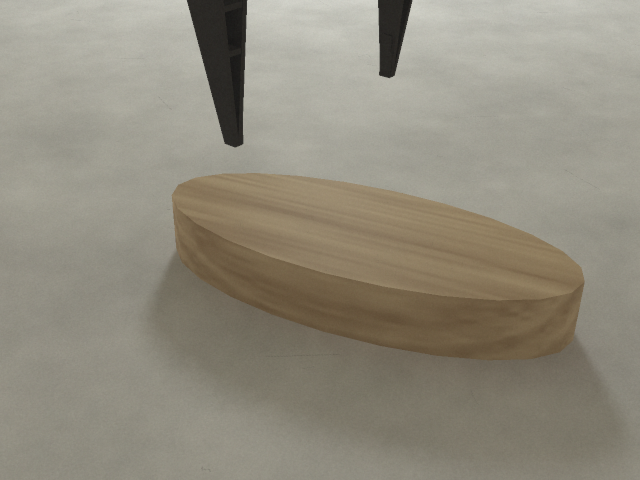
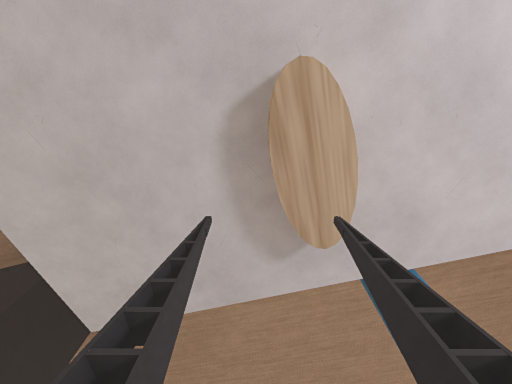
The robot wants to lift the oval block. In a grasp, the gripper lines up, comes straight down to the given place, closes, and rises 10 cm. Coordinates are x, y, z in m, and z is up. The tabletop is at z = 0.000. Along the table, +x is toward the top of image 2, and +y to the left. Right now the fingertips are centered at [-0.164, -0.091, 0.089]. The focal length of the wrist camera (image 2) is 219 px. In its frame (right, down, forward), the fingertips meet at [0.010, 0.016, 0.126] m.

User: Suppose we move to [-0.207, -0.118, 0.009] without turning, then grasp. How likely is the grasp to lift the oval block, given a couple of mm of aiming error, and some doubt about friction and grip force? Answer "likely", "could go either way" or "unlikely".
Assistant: unlikely

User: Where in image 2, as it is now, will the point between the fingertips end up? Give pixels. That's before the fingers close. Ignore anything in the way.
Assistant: [293, 214]

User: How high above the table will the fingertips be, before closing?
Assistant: 0.009 m

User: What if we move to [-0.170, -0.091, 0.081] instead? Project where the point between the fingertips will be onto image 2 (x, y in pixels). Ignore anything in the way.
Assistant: [271, 220]

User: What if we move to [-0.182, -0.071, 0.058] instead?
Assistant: [241, 217]

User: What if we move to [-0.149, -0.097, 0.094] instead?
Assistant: [286, 199]

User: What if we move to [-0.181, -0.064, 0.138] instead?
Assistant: [212, 318]

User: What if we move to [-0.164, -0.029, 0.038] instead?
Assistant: [189, 185]

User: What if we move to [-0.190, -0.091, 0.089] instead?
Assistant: [271, 255]

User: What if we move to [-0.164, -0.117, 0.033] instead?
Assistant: [300, 183]

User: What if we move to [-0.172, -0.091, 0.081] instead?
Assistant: [271, 223]
